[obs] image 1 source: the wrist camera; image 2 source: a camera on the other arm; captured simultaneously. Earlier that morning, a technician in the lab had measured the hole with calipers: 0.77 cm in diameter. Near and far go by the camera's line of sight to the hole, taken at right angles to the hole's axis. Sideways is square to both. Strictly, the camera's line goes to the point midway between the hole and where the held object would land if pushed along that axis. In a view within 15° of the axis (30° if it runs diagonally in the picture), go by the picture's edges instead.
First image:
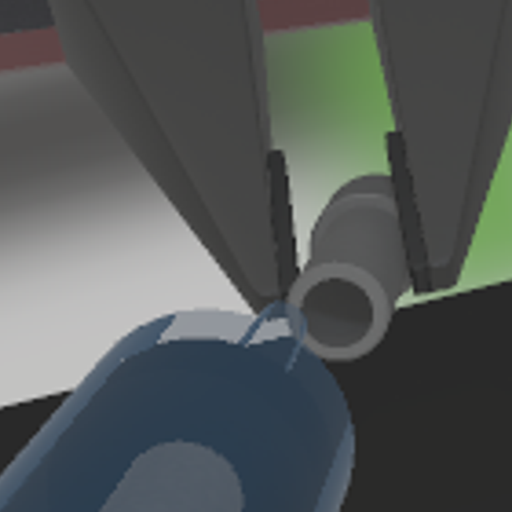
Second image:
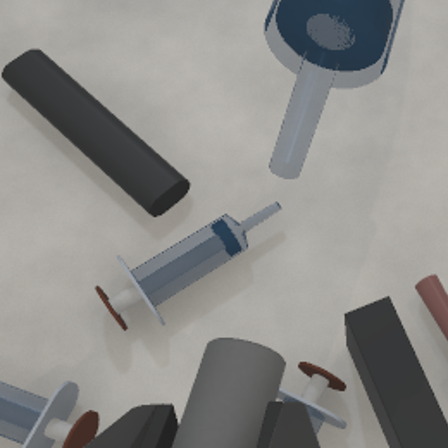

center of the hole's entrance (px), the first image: (336, 313)
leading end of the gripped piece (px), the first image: (282, 326)
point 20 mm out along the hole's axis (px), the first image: (302, 384)
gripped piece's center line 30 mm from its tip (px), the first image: (196, 474)
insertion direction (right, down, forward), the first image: [0.00, -0.20, 0.98]
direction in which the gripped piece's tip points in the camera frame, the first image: [0.01, -0.21, 0.98]
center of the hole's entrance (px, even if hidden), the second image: (247, 352)
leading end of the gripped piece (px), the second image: (284, 170)
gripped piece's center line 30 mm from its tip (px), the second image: (334, 22)
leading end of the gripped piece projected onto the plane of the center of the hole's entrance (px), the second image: (231, 331)
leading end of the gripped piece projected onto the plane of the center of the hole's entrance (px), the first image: (328, 244)
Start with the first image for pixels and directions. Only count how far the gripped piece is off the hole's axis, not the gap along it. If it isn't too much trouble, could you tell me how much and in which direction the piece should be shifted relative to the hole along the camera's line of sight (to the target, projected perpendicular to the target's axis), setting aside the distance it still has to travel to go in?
6.4 mm away from the camera
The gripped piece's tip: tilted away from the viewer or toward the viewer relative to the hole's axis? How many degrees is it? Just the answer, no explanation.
toward, 0.4°
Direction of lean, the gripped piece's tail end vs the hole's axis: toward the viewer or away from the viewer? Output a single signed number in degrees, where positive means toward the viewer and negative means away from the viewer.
-0.4
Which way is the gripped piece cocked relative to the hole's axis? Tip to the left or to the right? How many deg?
right, 0.2°
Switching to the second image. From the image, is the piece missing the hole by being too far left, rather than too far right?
Yes
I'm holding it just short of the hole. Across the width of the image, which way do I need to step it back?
To the right.
